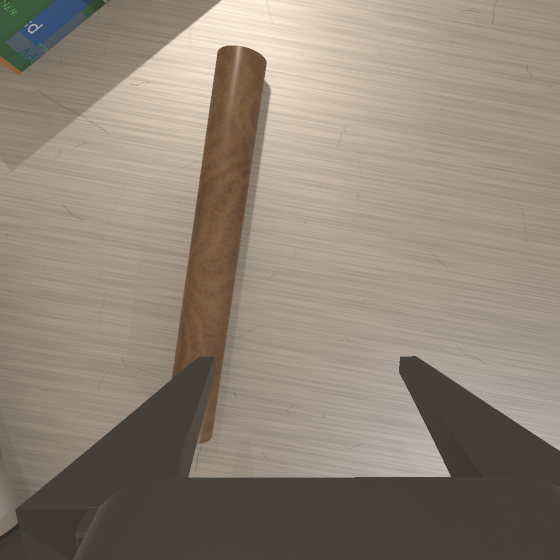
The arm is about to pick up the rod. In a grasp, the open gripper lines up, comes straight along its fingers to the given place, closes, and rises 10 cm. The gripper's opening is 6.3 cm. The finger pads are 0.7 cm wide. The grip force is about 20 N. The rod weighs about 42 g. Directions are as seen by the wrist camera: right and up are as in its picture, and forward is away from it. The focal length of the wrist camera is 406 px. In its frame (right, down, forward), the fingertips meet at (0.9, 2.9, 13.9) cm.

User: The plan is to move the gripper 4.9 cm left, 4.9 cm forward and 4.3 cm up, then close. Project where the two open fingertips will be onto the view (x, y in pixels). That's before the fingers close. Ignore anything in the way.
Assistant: (126, 248) and (262, 248)

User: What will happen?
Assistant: It's held firmly, and lifts cleanly.

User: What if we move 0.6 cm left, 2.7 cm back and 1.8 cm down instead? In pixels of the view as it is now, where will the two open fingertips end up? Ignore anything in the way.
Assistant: (177, 449) and (406, 449)

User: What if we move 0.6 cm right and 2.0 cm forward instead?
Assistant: (238, 353) and (400, 353)
